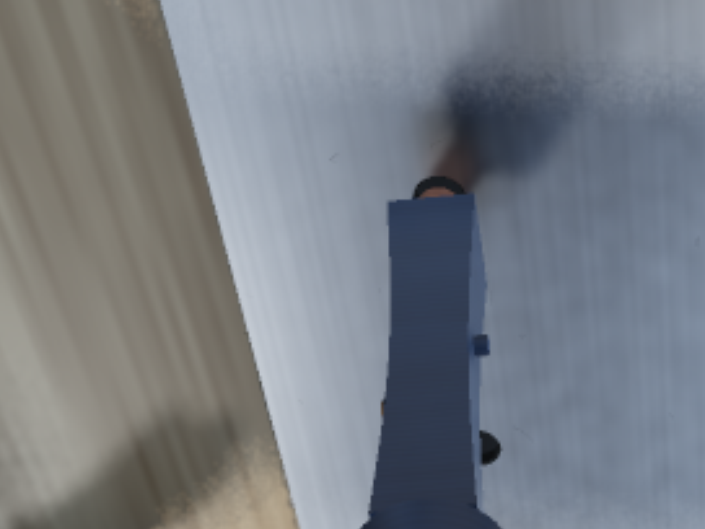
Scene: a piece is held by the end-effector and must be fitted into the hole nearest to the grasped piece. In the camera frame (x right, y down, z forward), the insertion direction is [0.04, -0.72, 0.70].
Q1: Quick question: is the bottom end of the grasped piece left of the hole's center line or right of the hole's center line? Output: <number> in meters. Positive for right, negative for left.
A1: 0.0000
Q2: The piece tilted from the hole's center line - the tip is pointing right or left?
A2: left
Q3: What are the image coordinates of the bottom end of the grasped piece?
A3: (438, 205)
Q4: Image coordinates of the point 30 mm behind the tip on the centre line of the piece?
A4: (433, 455)
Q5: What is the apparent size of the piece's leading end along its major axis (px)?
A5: 45 px
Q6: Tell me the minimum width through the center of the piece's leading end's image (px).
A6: 38 px
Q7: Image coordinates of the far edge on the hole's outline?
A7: (436, 220)
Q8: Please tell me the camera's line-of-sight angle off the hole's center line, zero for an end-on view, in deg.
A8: 34°
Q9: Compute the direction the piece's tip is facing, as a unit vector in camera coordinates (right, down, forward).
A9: [-0.03, -0.72, 0.70]
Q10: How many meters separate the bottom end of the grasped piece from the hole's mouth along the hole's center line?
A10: 0.0009 m
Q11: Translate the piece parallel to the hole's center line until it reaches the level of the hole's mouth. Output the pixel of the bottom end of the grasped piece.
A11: (439, 199)
